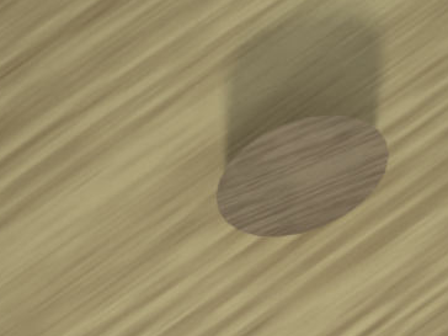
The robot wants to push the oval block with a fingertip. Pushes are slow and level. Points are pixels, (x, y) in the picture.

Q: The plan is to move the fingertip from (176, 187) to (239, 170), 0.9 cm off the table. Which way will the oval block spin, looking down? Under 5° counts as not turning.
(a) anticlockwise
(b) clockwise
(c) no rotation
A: c
